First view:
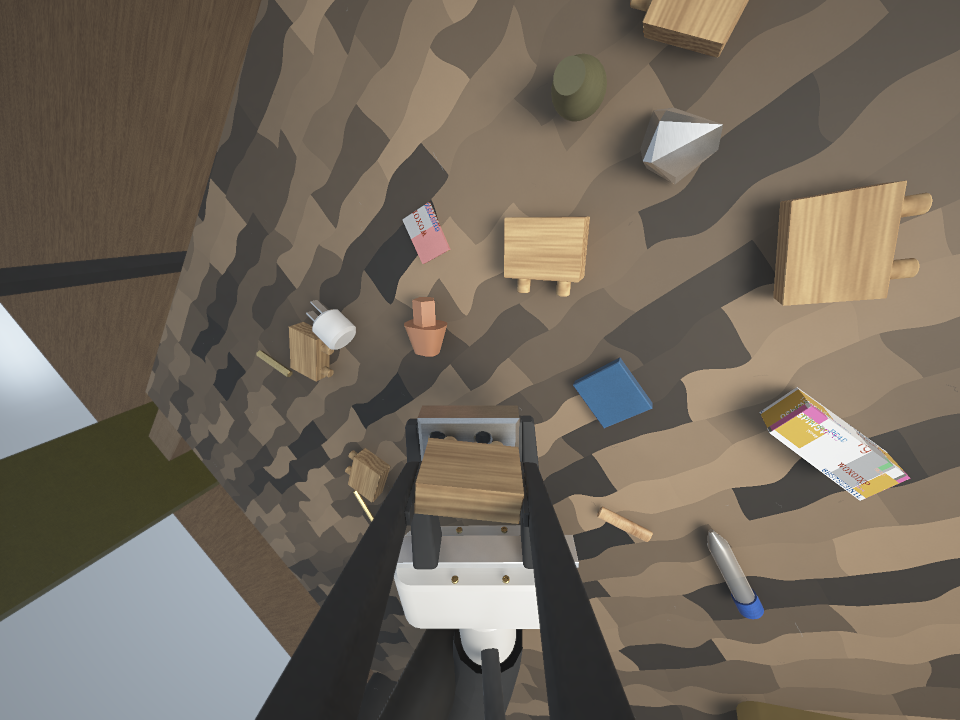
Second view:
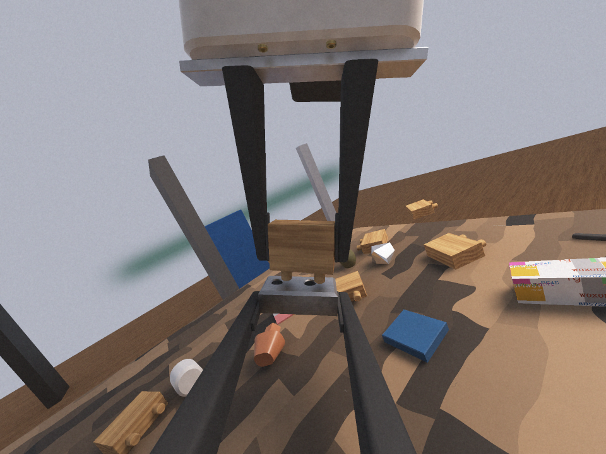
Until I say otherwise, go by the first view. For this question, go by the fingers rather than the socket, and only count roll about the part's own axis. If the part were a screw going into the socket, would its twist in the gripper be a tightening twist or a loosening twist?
It would be a tightening twist of 7 degrees.
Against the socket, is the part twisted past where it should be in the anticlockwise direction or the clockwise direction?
clockwise
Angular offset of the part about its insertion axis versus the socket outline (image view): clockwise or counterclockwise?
clockwise
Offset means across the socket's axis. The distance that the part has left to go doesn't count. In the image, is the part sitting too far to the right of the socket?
Yes
